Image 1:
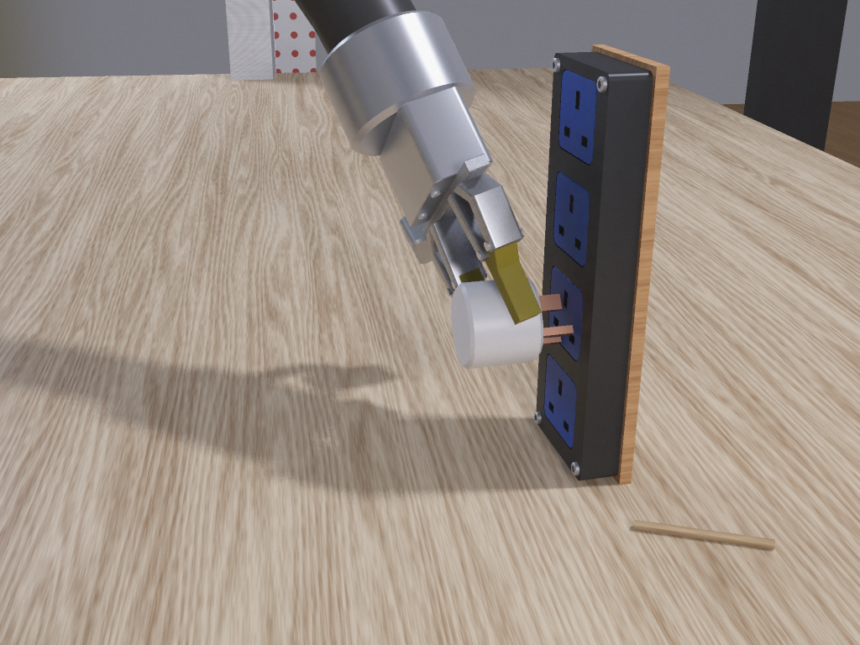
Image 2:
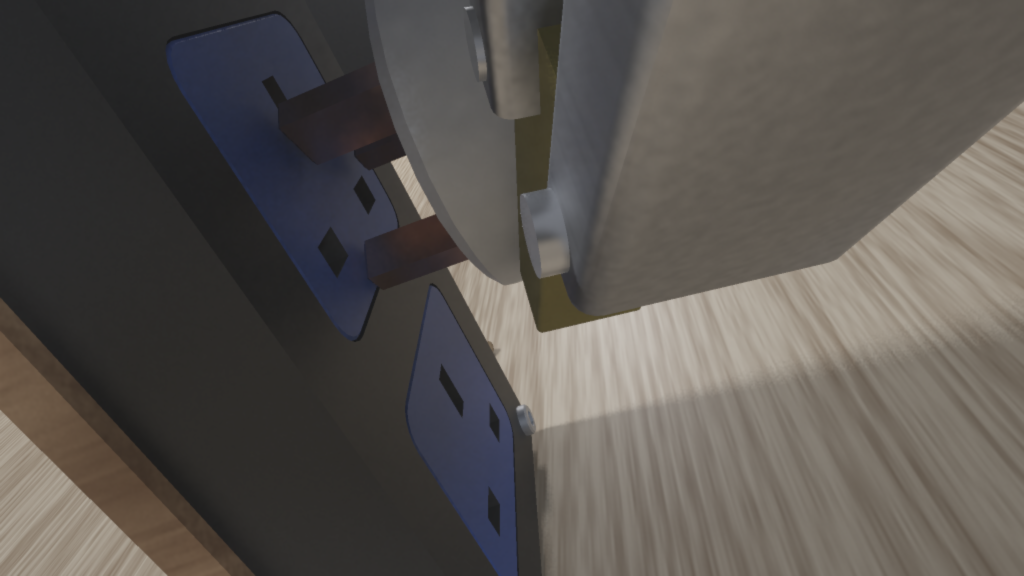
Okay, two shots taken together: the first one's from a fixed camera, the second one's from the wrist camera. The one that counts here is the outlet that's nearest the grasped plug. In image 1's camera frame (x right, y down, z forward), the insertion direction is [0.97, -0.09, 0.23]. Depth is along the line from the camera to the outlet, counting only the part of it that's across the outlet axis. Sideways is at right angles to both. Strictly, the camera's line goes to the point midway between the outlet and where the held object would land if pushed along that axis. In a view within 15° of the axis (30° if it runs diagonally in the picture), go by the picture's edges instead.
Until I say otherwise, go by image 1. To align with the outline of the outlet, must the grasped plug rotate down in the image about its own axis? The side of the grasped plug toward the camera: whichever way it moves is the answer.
Yes

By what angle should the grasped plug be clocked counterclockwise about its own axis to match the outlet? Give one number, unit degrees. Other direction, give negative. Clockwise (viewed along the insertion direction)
-35

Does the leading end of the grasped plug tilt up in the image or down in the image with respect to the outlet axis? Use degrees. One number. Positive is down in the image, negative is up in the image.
0

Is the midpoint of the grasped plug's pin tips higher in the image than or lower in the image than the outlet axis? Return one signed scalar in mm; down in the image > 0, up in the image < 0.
1.7

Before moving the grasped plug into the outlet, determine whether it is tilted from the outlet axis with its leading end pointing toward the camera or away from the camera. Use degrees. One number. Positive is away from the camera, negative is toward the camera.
-3
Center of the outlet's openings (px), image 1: (564, 312)
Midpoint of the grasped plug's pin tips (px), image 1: (563, 316)
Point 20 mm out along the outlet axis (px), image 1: (527, 316)
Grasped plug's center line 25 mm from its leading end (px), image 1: (515, 321)
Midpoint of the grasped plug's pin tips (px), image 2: (328, 169)
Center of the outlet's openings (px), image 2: (315, 160)
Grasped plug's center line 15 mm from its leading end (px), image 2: (426, 129)
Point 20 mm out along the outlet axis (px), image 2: (447, 100)
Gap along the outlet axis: 0.9 mm
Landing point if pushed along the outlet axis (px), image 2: (323, 172)
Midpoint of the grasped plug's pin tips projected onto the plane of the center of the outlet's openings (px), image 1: (564, 316)

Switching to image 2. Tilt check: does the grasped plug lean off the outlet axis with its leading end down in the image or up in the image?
Up

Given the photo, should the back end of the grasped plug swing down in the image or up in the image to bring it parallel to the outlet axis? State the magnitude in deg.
2 degrees up

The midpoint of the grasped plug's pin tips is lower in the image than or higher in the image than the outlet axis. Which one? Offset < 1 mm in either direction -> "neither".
Lower
